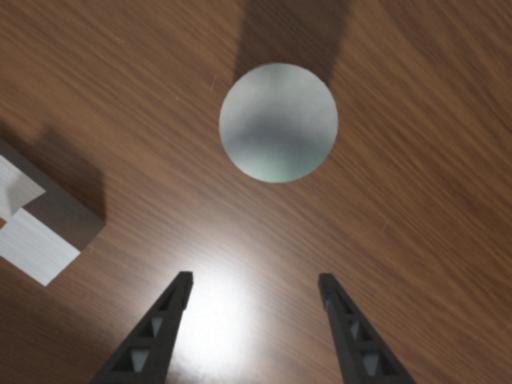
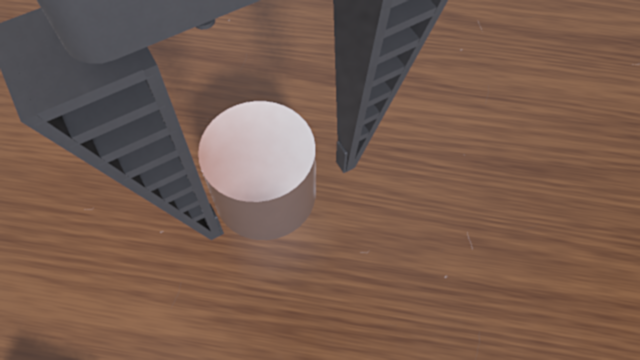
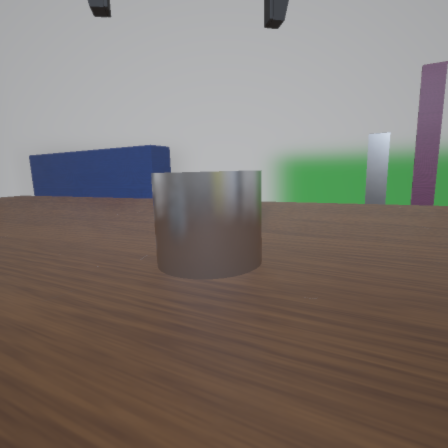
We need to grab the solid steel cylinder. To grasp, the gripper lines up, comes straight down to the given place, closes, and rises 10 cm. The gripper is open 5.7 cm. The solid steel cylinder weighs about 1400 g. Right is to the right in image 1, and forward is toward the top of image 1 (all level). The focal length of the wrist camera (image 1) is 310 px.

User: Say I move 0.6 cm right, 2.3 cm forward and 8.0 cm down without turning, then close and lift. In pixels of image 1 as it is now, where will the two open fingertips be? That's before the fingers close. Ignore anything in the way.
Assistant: (223, 171) and (308, 172)

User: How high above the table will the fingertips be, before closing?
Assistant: 3.0 cm

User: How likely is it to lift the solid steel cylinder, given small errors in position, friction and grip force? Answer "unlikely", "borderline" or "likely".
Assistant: unlikely
